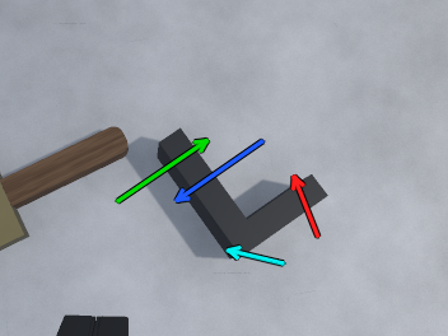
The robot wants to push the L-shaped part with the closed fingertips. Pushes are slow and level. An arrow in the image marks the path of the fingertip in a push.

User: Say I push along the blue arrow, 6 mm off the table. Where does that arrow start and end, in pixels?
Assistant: From (262, 141) to (177, 200)

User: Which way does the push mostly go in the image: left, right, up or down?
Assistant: left

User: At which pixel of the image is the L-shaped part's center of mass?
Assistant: (232, 201)

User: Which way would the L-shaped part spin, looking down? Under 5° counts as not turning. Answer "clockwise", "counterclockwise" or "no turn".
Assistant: counterclockwise
